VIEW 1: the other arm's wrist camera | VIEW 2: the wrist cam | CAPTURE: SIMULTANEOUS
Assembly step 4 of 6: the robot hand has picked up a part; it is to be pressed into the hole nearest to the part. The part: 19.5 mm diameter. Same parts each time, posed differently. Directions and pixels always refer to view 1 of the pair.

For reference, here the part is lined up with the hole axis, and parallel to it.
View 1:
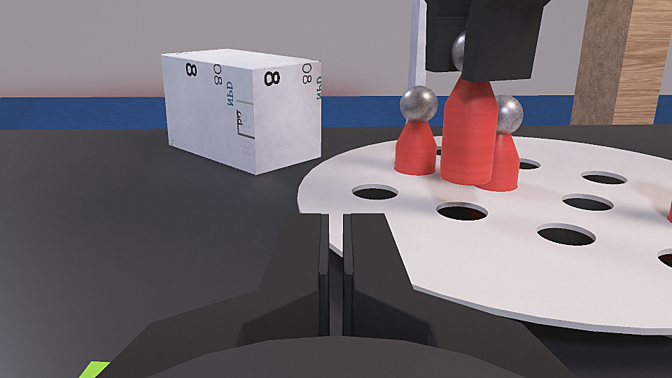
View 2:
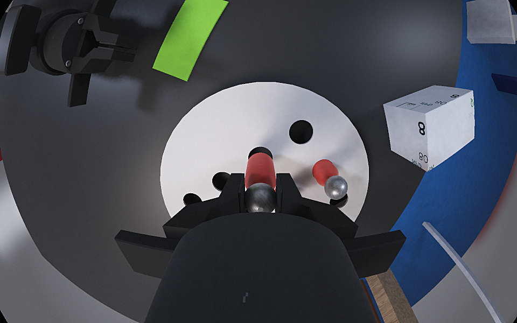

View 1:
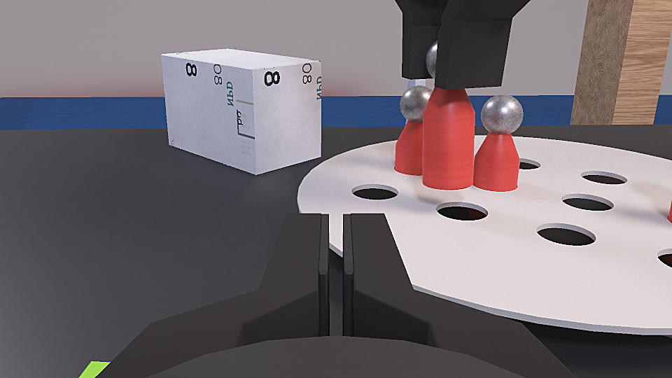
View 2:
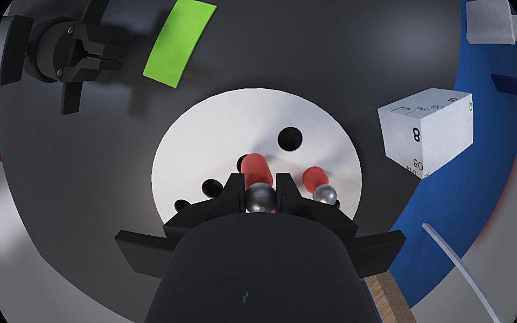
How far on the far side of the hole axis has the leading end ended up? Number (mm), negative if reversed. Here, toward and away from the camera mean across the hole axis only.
1.2
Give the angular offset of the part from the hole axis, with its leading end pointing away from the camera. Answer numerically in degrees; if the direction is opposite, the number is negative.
-4

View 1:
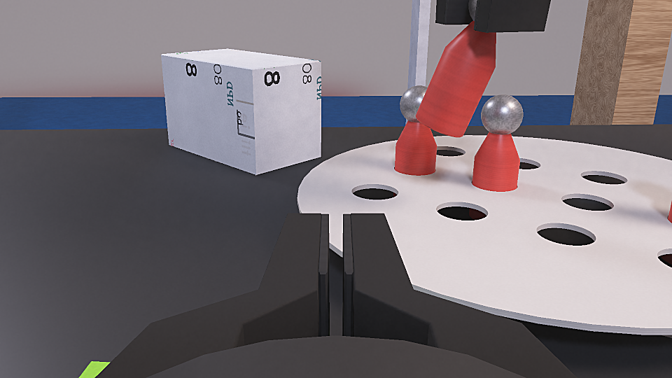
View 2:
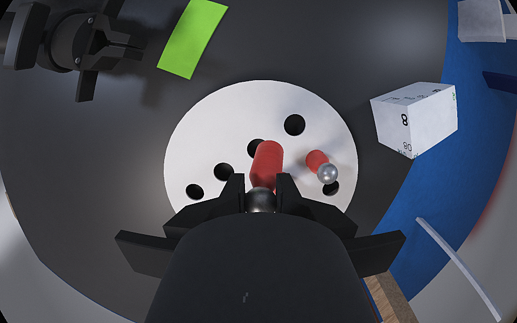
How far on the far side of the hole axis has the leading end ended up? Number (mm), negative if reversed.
1.2

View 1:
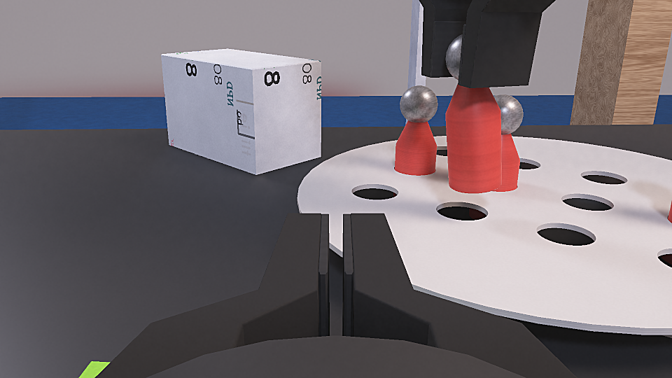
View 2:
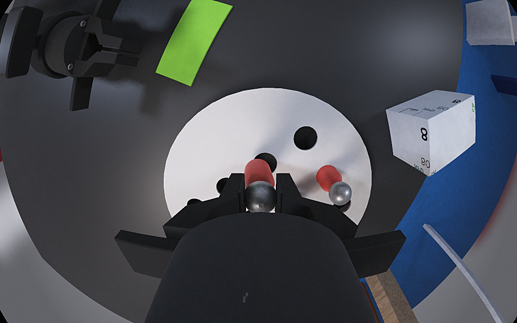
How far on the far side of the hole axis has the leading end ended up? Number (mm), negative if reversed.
-4.3
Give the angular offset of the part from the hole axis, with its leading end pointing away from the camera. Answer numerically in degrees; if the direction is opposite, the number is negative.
2
